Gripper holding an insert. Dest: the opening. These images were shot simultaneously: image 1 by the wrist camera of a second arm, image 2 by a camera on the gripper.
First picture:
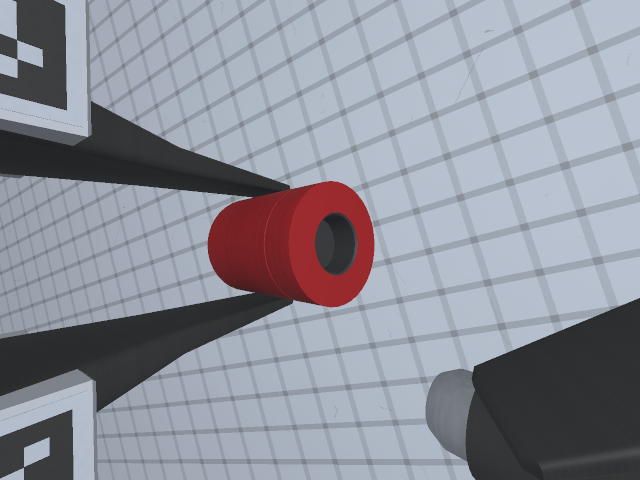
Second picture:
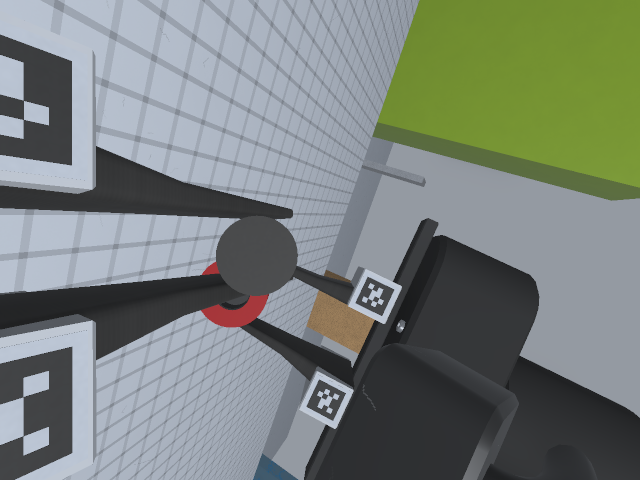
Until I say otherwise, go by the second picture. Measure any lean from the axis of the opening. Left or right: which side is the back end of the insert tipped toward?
Right
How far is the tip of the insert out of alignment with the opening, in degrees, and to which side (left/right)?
4.5 degrees, left
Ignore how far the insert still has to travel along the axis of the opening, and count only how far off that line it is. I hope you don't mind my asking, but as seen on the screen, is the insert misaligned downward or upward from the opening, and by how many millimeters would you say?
Upward, 21.1 mm
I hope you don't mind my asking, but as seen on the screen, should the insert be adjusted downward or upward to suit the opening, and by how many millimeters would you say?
Downward, 21.1 mm
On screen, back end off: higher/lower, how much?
Lower, 1.9°
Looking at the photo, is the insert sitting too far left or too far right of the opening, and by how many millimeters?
Too far right, 14.1 mm
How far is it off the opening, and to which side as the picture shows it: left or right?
14.1 mm to the right
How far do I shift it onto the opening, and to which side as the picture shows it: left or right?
14.1 mm to the left
